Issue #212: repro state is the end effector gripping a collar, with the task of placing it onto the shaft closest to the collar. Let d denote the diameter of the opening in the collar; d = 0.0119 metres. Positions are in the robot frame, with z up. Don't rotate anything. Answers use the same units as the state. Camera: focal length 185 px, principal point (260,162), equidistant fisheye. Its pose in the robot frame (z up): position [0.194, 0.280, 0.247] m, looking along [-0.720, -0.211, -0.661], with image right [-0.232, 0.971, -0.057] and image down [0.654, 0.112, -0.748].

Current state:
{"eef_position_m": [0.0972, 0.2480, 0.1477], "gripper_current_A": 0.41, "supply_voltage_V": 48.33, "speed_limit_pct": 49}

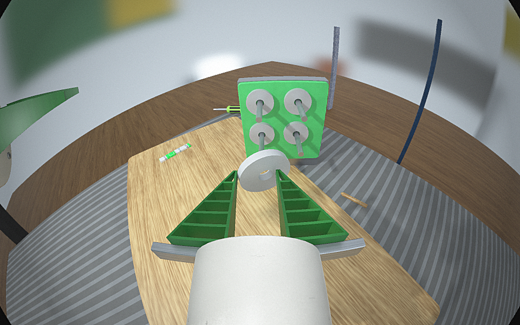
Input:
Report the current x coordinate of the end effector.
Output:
0.0972 m
